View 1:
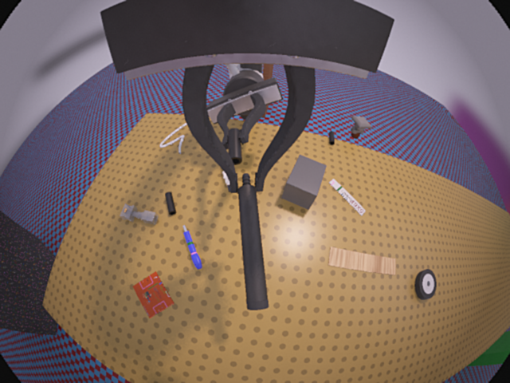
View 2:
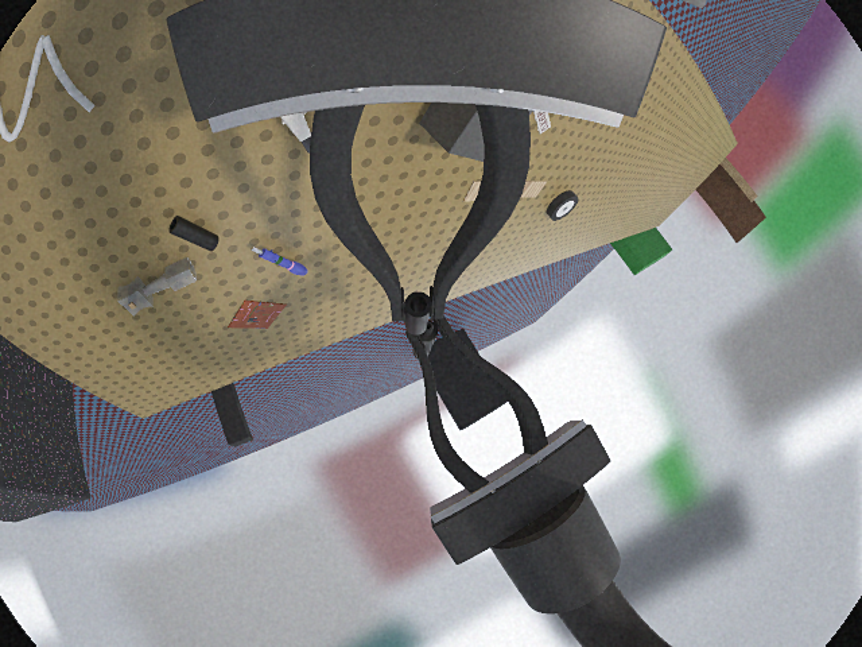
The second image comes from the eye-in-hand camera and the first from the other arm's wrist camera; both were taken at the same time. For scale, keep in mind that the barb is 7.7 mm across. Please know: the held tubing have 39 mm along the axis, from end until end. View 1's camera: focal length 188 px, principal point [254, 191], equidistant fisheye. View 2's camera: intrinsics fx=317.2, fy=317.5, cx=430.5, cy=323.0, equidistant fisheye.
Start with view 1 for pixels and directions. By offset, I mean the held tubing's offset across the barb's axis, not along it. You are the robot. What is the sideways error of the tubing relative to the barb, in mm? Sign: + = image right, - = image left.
-9 mm
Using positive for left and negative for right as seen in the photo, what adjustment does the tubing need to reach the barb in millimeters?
-9 mm
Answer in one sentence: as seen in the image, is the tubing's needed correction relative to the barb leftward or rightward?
Its needed correction is rightward.
